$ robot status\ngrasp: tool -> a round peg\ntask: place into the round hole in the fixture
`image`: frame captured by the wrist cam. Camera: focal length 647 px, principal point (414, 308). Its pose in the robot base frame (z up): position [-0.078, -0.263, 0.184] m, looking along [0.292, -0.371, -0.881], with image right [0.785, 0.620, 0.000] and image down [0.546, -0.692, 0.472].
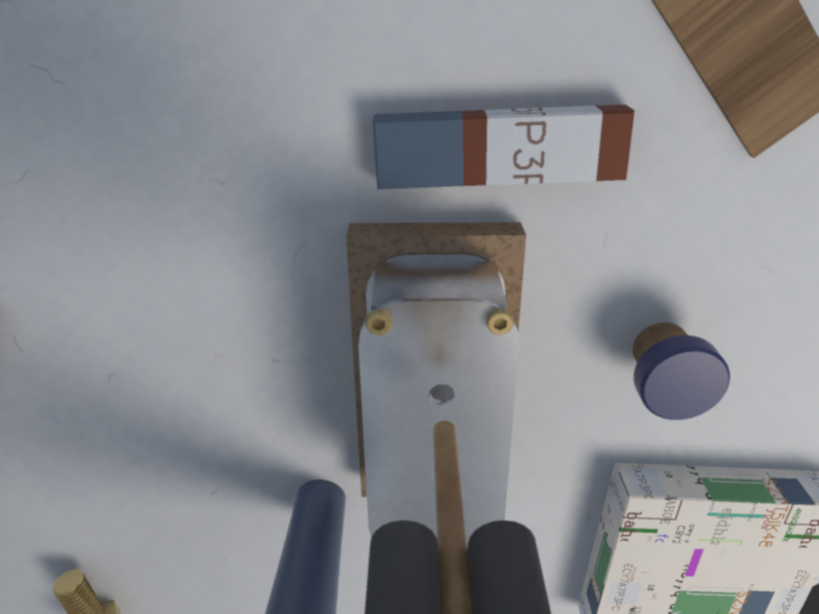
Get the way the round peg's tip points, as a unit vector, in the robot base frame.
[0.01, -0.02, -1.00]
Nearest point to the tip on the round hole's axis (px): (443, 431)
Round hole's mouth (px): (441, 394)
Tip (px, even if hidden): (444, 428)

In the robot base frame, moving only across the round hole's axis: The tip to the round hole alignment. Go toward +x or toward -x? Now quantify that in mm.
0.6 mm +x

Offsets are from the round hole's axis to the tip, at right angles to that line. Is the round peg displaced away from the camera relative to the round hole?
No

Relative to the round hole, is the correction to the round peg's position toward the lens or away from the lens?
Away from the lens

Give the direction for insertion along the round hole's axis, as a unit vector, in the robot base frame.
[0.00, 0.00, -1.00]

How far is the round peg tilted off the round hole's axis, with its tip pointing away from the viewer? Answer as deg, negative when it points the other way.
+1
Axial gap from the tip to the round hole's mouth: 15.5 mm
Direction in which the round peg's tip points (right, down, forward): [0.00, -0.45, 0.89]
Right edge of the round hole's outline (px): (453, 393)
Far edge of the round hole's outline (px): (442, 403)
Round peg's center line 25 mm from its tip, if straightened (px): (448, 502)

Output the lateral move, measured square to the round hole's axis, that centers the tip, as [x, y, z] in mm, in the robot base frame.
[0.6, -0.9, 0.0]
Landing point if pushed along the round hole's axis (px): (441, 391)
